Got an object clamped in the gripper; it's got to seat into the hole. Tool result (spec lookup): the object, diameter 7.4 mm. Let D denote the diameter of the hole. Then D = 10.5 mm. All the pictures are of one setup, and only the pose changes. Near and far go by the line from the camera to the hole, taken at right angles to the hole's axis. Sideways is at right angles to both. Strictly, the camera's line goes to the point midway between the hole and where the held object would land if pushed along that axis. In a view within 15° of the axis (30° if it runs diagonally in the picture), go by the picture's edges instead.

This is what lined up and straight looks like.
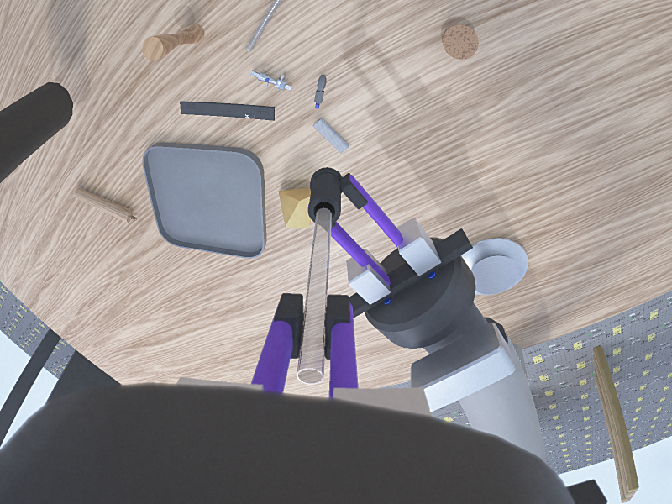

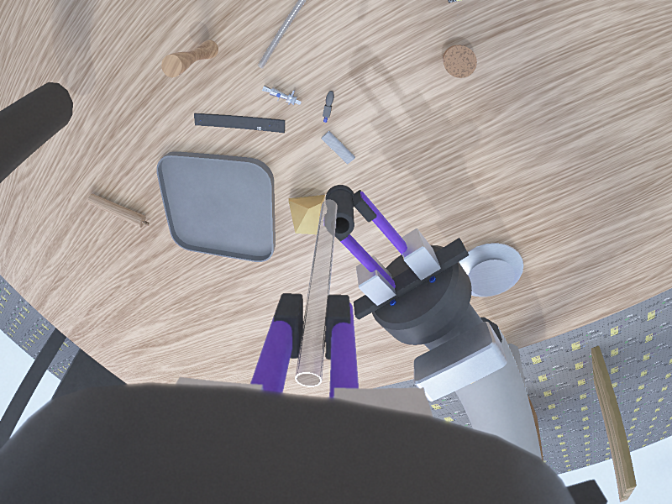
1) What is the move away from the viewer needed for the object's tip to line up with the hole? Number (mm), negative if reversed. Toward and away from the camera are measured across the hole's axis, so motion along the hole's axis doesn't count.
+23.6
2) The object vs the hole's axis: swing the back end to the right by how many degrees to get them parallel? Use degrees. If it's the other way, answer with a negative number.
+2
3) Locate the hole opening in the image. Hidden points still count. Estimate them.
(340, 225)
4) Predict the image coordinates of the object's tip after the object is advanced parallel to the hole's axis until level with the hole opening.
(330, 186)
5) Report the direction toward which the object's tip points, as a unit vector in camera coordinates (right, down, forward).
[0.05, -0.60, 0.80]

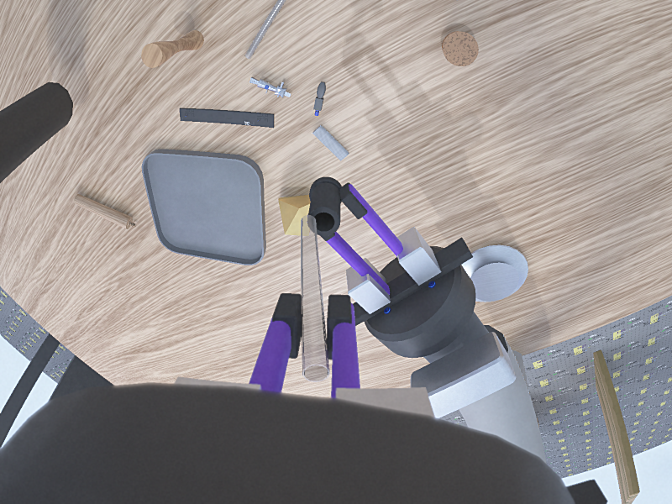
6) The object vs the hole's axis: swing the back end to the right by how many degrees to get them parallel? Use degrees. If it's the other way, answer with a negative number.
-5
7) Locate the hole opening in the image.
(323, 222)
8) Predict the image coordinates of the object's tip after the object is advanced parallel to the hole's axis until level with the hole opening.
(308, 221)
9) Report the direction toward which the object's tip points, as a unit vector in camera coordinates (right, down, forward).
[-0.09, -0.50, 0.86]

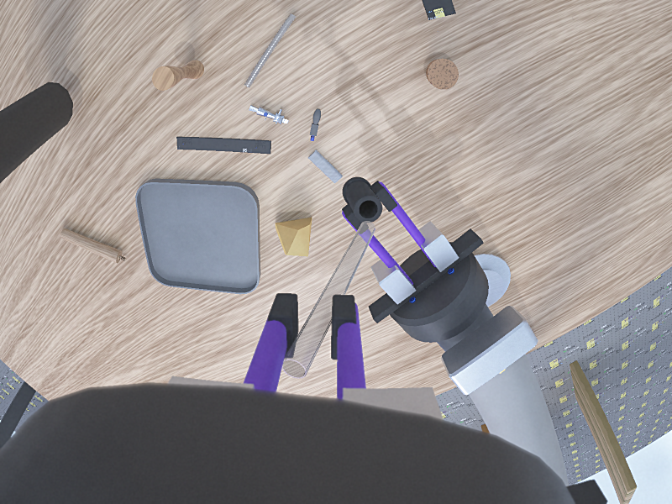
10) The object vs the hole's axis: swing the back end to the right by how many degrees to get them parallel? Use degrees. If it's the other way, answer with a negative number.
+22
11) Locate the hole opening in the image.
(368, 209)
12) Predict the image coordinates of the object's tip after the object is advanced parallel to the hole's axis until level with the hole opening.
(358, 210)
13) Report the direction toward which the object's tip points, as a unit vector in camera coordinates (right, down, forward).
[0.28, -0.46, 0.84]
